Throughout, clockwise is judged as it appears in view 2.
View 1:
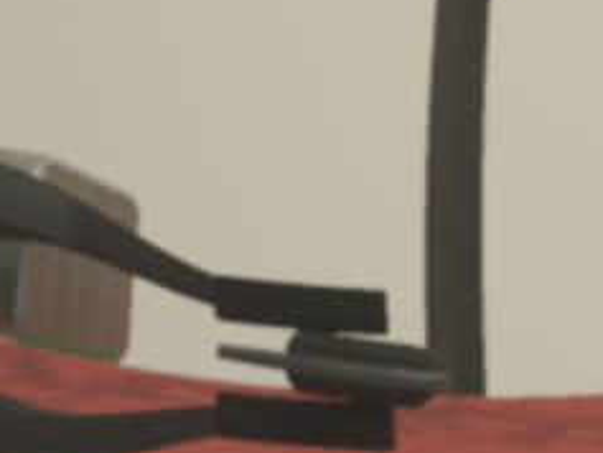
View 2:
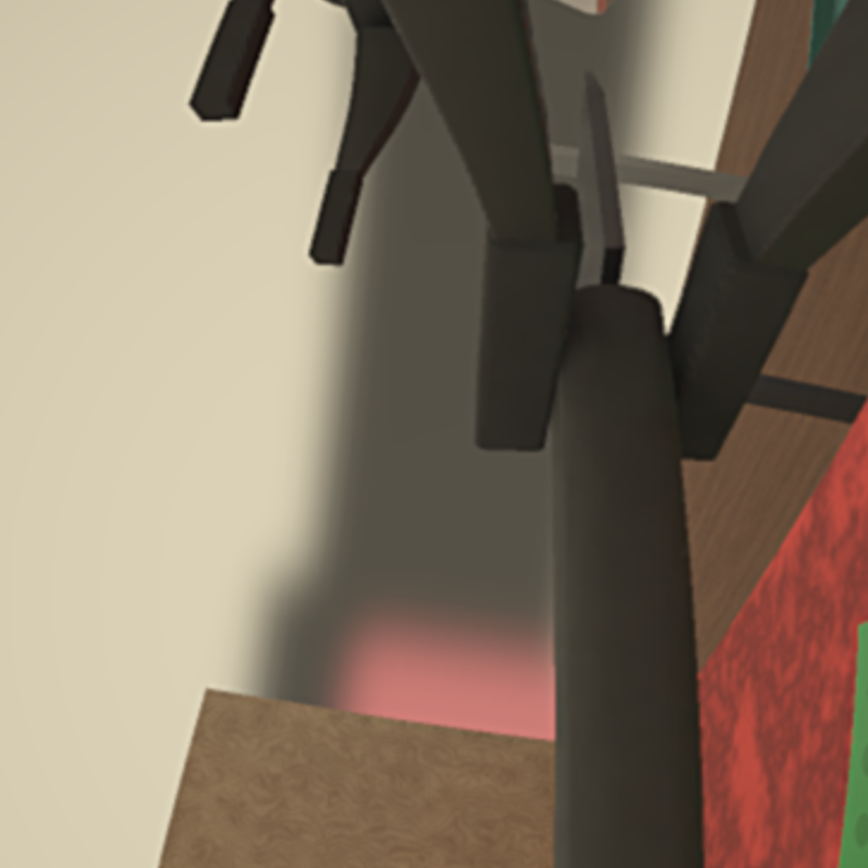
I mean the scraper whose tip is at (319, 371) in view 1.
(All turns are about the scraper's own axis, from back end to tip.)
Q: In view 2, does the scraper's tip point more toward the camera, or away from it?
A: Away

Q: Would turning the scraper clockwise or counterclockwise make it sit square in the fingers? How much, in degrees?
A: Clockwise, 4°

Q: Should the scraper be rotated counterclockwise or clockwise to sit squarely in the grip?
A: Clockwise
